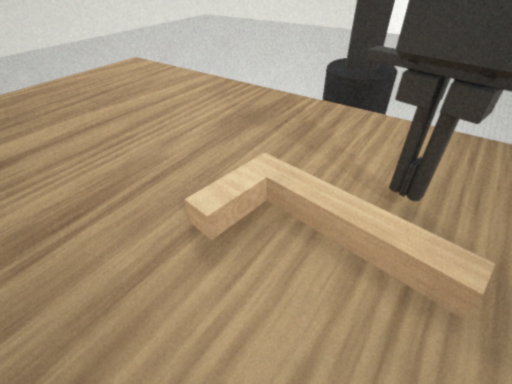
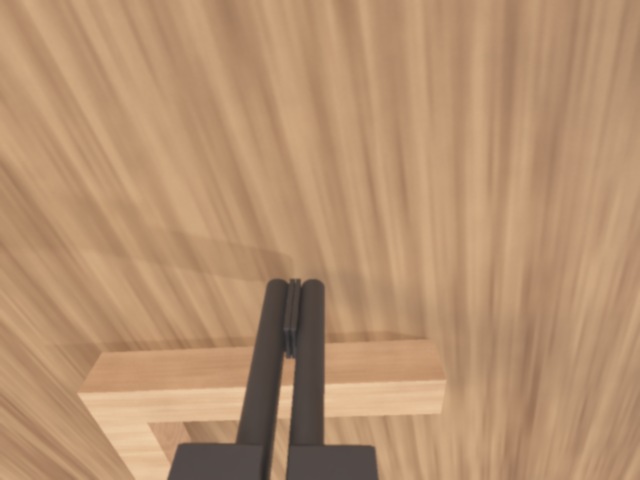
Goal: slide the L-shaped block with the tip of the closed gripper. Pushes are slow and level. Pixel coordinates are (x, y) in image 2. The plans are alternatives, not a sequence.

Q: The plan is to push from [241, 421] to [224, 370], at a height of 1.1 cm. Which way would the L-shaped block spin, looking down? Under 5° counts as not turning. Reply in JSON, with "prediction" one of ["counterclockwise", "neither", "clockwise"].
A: {"prediction": "neither"}

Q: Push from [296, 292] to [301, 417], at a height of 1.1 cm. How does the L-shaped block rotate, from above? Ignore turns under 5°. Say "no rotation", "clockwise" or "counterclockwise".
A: clockwise

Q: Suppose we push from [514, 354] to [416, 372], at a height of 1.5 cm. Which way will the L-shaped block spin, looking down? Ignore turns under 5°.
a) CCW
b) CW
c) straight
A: c
